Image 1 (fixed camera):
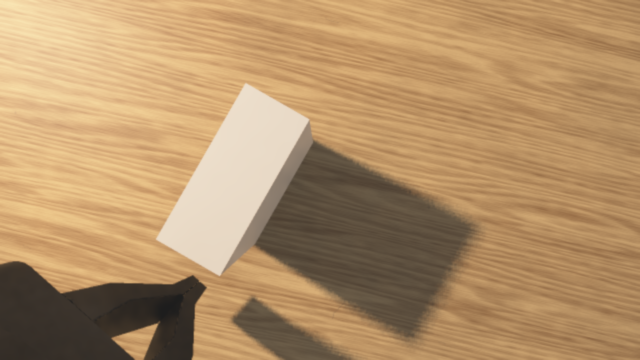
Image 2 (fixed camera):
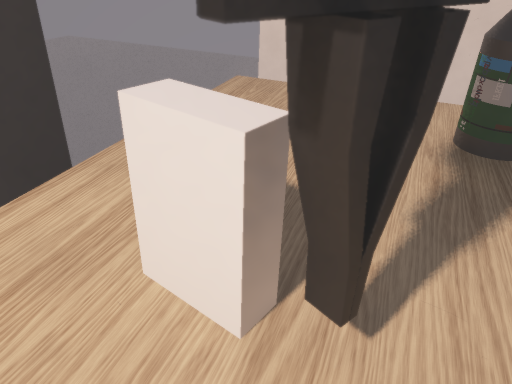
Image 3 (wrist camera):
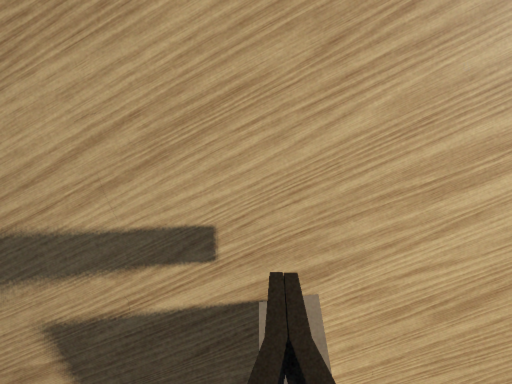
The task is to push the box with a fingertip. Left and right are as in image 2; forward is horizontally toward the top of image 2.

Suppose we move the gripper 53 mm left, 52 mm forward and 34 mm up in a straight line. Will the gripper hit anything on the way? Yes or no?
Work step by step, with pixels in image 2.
Path of the gripper's tip: (330, 306) to (200, 159)
Height above the table: 31 mm to 65 mm
After 22 mm, a finger hits the box at (250, 130).
Answer: Yes
